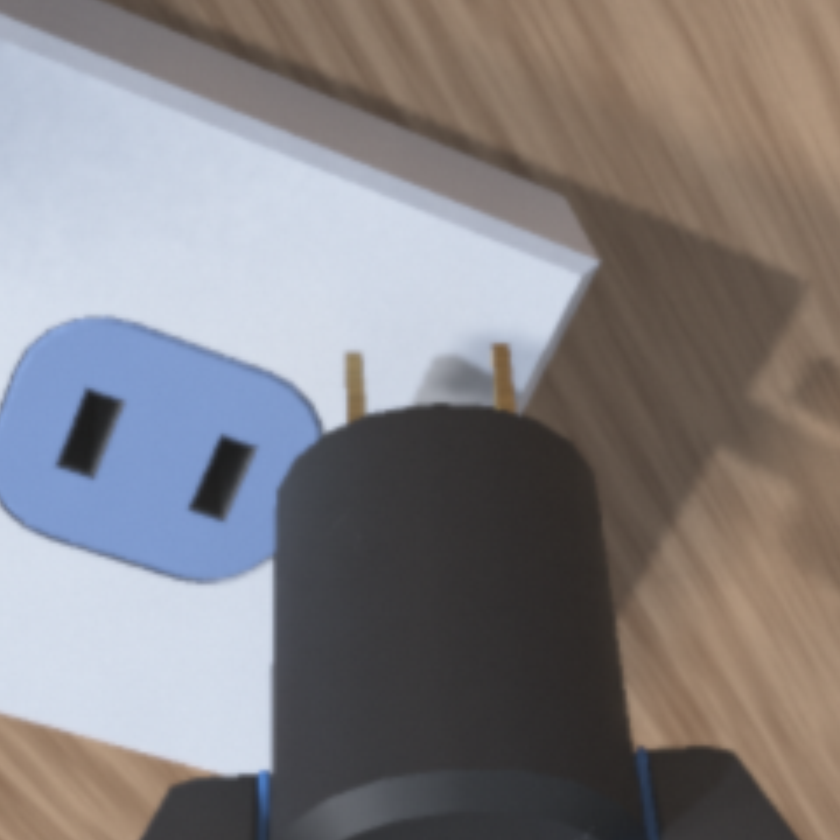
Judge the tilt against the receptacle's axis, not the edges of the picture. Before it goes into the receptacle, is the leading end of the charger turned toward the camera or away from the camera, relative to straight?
toward
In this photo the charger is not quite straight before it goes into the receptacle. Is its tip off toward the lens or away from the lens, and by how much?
Toward the lens, 19°
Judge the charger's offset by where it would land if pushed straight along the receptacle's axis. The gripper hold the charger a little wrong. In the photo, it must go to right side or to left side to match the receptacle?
Left side
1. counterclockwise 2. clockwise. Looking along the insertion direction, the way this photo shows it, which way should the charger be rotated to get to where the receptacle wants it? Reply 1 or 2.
2
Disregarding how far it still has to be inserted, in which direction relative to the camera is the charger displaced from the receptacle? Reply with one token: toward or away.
toward
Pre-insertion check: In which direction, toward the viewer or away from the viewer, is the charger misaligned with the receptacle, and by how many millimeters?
Toward the viewer, 8 mm
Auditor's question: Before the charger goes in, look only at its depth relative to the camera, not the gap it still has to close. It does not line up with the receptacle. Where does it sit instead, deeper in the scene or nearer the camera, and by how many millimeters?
Nearer the camera, 8 mm
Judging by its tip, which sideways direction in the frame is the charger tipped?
Right
